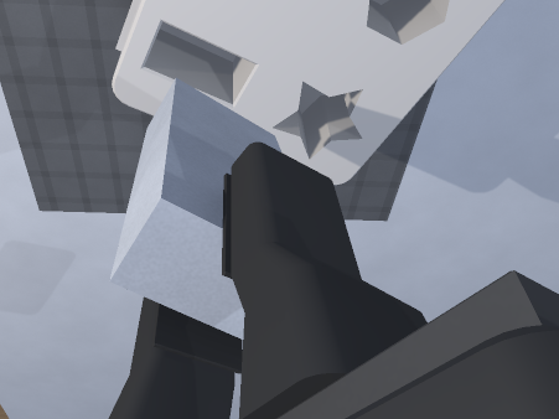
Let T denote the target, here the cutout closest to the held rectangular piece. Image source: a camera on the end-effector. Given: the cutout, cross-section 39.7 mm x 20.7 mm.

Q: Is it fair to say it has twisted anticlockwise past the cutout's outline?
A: No

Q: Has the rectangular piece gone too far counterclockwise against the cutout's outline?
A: No

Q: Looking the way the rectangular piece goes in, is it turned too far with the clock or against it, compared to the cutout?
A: With it

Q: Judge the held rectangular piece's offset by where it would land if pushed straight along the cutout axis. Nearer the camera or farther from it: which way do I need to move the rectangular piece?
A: Nearer the camera.

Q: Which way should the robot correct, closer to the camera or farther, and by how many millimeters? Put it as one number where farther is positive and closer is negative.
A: -1 mm

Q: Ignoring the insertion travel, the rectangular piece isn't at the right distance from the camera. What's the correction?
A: Bring it closer to the camera.

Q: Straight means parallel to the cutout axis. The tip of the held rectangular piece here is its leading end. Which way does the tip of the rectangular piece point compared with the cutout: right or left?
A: Left

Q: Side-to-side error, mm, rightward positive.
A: 6 mm

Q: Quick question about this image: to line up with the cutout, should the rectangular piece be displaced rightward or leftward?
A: It should be displaced leftward.

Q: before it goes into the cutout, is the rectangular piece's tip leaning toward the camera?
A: no

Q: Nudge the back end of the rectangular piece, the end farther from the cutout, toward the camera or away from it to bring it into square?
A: Away from it

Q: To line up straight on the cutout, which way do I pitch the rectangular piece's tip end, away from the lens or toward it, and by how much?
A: Toward the lens, 17°
